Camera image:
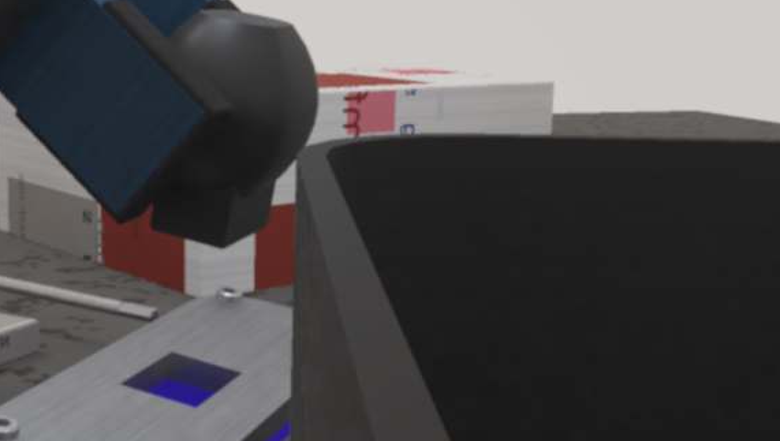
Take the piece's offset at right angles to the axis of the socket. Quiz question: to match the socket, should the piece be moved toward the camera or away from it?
Away from it
